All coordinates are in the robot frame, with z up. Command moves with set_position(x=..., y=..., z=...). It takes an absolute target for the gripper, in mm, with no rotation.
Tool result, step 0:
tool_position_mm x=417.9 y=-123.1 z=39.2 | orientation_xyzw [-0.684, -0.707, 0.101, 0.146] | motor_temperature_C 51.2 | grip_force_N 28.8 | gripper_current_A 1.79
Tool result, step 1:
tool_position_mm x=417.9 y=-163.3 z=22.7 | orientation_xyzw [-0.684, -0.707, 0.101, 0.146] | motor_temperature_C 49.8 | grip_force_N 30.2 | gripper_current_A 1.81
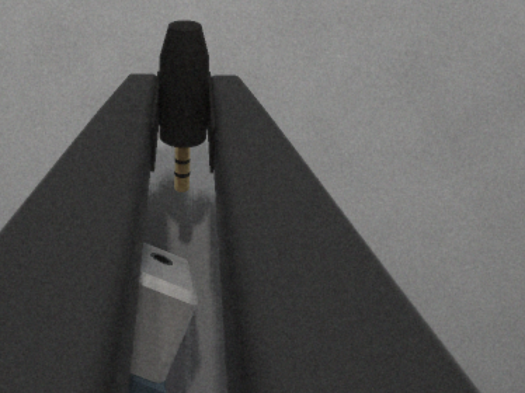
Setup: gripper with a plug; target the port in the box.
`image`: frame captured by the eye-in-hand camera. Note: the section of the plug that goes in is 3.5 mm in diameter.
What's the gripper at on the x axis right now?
417.9 mm

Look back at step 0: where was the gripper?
x=417.9 y=-123.1 z=39.2

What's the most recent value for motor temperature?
49.8 C
